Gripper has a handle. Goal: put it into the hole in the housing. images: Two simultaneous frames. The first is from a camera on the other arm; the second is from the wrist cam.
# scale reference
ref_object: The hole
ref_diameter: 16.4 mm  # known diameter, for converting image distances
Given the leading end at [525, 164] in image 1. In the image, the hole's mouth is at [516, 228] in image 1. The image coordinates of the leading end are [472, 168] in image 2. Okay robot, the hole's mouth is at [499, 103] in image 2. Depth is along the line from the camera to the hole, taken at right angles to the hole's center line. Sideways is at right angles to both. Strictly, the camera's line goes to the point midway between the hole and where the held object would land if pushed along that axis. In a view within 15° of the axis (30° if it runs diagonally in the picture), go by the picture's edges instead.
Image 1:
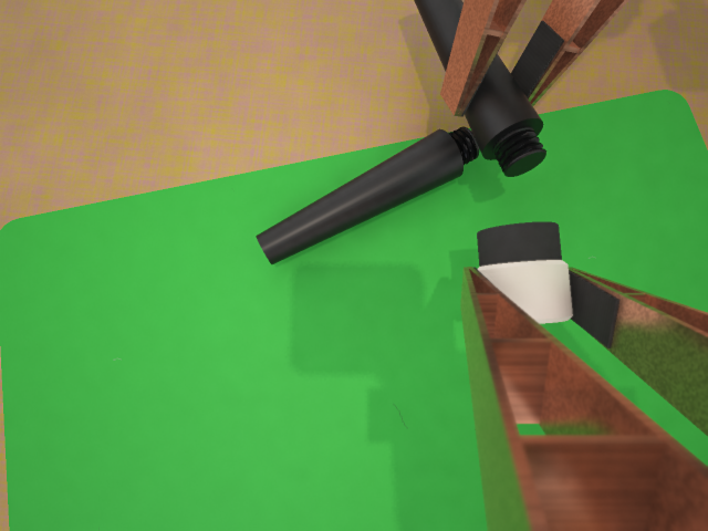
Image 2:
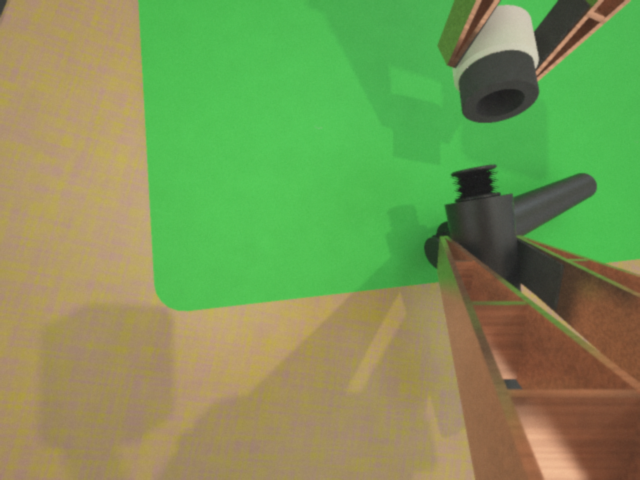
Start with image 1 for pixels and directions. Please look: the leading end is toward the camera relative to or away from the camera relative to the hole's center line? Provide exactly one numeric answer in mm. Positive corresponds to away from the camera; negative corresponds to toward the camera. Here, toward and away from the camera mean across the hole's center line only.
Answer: +10.3
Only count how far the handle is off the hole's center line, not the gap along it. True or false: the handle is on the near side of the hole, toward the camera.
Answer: False
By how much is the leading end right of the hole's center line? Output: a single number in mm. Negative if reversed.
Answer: +4.8
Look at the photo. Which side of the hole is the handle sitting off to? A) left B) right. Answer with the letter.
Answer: B
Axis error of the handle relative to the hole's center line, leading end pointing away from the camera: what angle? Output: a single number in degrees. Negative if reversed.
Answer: -8
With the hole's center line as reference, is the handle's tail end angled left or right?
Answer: left
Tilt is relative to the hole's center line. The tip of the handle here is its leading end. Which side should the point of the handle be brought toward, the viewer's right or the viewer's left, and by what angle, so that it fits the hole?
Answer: The viewer's left, 20°
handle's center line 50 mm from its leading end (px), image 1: [468, 60]
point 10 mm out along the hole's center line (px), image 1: [513, 199]
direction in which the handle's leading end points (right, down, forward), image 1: [0.32, 0.90, -0.31]
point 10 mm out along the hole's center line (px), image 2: [503, 128]
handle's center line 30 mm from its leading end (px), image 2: [485, 251]
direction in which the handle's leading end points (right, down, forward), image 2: [-0.17, -0.98, -0.05]
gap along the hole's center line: 23.7 mm
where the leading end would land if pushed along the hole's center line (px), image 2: [465, 110]
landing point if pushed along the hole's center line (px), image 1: [531, 230]
